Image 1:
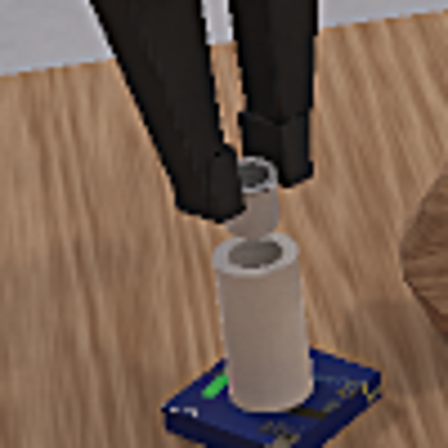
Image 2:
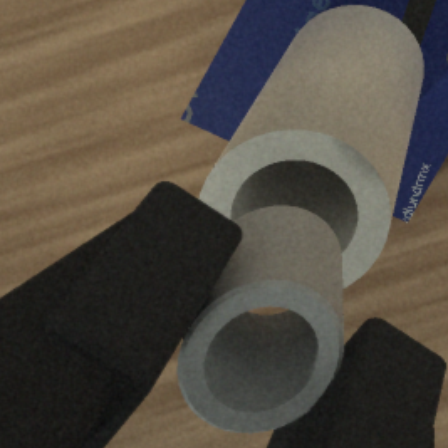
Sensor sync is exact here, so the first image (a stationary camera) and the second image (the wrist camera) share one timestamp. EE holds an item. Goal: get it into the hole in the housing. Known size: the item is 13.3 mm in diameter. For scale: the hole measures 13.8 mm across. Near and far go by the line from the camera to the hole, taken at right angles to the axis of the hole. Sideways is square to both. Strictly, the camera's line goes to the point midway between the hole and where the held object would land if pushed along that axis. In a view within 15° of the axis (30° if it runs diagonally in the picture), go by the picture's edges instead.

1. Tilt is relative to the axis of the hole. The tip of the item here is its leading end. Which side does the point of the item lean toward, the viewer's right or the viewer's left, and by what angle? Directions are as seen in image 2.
The viewer's left, 8°
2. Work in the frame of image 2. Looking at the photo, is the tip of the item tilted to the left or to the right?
To the left.
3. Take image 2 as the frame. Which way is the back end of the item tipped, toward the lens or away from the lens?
Toward the lens
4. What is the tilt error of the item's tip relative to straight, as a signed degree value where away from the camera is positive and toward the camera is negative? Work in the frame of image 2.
+11°
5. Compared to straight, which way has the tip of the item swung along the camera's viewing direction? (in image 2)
Away from the camera
